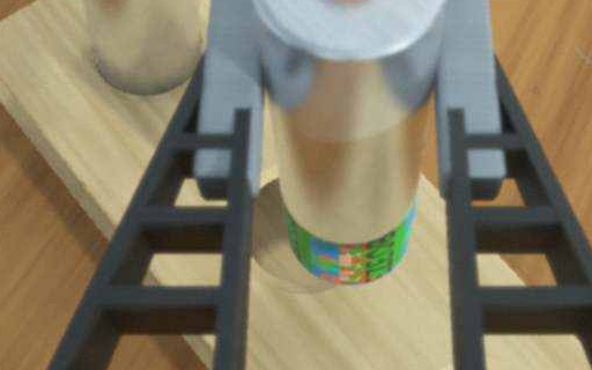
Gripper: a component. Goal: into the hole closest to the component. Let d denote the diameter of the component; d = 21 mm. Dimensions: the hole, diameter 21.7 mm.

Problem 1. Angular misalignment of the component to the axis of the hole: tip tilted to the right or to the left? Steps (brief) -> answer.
Tip at (349, 225)
50 mm back along its center line: (349, 71)
If it were straight, that would be at (400, 90)
The difference has a component of 54.7 px to the left
At about 8.12 px/mm, that's 54.7 / 8.12 = 6.7 mm
Its top leans asin(6.7 / 50) = 8° that way, so its tip points to the right
So: Right
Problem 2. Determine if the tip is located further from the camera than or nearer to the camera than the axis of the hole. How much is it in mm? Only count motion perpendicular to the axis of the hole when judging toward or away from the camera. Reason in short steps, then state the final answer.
Tip at (349, 225), hole at (303, 224)
Gap along the axis ≈ 15.1 mm
Pushed straight in, it lands at (338, 253)
Its miss has a component of 16.1 px nearer to the camera
Scale that way ≈ 5.27 px/mm
Offset = 16.1 / 5.27 = 3.1 mm
So: Nearer, 3.1 mm
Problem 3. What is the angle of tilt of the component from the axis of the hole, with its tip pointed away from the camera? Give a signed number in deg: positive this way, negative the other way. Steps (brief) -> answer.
Tip at (349, 225)
50 mm back along its center line: (349, 71)
If it were straight, that would be at (400, 90)
The difference has a component of 4.2 px further from the camera
At about 7.1 px/mm, that's 4.2 / 7.1 = 0.6 mm
Its top leans asin(0.6 / 50) = 1° that way, so its tip points nearer to the camera
So: -1
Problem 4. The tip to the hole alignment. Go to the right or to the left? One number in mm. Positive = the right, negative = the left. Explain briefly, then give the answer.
Tip at (349, 225), hole at (303, 224)
Gap along the axis ≈ 15.1 mm
Pushed straight in, it lands at (338, 253)
Its miss has a component of 42.8 px to the right
Scale that way ≈ 5.48 px/mm
Offset = 42.8 / 5.48 = 7.8 mm
So: -7.8
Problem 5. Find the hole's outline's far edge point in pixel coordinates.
(320, 172)
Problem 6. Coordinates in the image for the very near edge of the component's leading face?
(331, 284)
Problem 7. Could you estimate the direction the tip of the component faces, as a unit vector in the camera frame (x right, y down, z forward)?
[0.00, 0.54, 0.84]
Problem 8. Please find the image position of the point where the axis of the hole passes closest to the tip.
(310, 195)
